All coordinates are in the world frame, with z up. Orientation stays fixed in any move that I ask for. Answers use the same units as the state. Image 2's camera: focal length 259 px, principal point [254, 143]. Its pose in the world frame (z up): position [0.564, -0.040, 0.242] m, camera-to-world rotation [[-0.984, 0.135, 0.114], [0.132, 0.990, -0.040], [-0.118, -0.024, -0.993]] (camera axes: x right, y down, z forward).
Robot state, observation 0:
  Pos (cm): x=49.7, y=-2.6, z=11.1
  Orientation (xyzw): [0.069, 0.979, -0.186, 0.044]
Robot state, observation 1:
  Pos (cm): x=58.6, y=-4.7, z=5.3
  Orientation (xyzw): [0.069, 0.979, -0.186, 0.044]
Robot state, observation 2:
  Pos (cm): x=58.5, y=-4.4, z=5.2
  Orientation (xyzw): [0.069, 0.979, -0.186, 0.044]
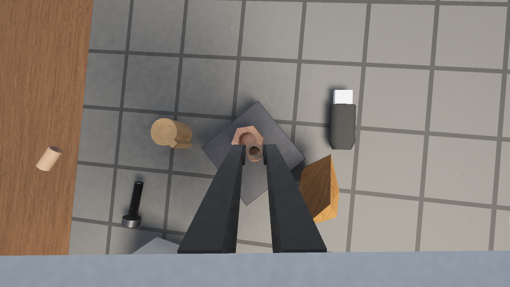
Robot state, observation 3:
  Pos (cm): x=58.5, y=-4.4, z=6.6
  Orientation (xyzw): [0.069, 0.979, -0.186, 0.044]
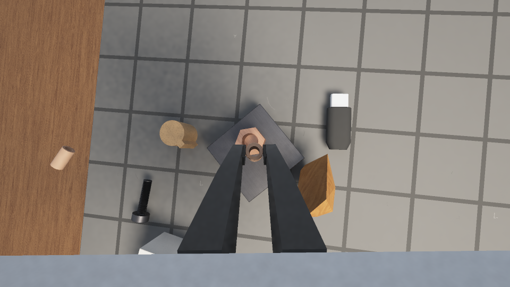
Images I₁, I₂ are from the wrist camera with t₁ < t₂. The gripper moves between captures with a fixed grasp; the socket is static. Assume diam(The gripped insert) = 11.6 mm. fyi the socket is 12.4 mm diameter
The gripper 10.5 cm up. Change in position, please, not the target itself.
x=0.0, y=0.0, z=10.5
